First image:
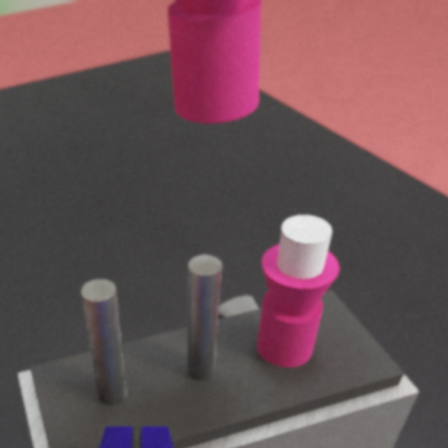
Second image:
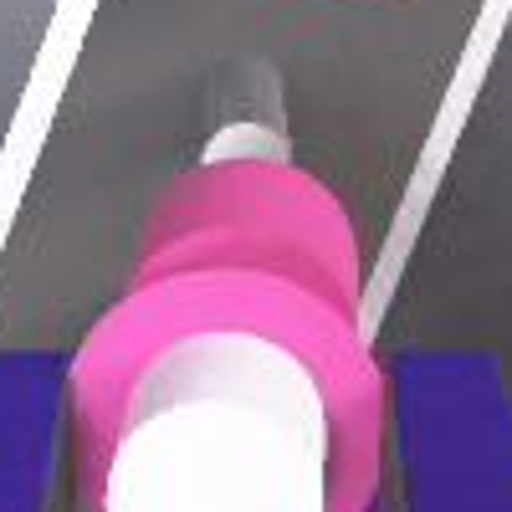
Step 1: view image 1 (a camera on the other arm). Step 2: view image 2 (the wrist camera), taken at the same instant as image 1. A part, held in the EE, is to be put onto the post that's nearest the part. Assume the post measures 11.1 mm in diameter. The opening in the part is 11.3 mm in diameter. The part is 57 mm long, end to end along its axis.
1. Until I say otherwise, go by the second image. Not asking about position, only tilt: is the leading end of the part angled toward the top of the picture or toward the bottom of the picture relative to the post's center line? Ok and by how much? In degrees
Up, 3°
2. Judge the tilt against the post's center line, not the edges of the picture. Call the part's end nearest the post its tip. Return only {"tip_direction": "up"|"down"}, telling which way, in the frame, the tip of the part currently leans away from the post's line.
{"tip_direction": "up"}
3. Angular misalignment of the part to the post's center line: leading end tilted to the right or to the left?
Right
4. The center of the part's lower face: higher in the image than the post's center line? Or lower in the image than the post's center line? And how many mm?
Higher, 1.7 mm
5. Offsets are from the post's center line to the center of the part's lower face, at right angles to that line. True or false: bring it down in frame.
True
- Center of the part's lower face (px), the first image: (216, 105)
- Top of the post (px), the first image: (205, 265)
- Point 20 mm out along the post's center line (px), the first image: (207, 213)
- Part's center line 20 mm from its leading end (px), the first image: (214, 23)
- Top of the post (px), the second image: (246, 166)
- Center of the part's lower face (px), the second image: (246, 262)
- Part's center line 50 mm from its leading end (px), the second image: (219, 463)
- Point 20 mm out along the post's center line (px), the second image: (246, 203)
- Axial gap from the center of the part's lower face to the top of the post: 52.6 mm
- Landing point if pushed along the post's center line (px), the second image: (246, 153)
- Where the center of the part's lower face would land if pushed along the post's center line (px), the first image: (208, 263)
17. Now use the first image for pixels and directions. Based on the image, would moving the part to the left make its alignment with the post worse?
No
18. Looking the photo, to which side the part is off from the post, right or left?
Right
